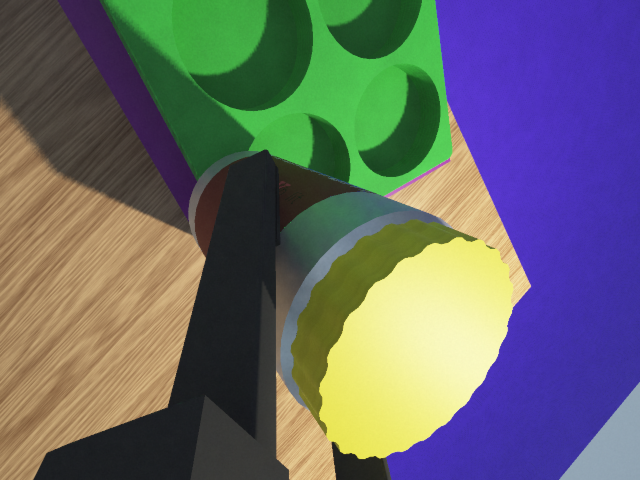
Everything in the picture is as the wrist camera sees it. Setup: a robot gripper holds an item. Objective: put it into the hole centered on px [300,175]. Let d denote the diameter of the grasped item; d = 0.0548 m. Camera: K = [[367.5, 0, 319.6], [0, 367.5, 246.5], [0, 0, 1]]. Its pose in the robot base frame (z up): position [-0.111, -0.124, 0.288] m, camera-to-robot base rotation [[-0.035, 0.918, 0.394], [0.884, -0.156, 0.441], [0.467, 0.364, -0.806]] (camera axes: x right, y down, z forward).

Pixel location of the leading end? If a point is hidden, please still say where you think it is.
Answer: (249, 211)
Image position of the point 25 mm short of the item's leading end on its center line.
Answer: (269, 227)
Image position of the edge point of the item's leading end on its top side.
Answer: (244, 155)
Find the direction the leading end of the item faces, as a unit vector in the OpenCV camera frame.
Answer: [-0.48, -0.34, 0.81]
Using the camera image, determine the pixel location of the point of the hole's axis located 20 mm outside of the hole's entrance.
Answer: (319, 184)
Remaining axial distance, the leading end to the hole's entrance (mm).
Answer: 4 mm
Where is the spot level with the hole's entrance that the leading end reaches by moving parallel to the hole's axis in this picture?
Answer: (247, 209)
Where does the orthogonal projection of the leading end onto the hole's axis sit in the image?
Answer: (303, 176)
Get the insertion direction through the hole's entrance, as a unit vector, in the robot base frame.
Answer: [0.00, 0.00, -1.00]
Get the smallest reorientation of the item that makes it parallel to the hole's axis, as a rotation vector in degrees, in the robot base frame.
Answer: [1, 1, 0]
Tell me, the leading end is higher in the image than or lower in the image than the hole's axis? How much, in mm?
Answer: 13 mm lower
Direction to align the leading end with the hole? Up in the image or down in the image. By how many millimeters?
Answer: 13 mm up
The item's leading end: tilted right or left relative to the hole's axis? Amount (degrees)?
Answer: 1° left
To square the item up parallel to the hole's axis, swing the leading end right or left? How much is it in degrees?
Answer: 1° right
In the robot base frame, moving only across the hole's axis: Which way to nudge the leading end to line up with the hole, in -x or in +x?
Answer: -x
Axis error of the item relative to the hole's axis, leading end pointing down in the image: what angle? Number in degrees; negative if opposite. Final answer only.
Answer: 1
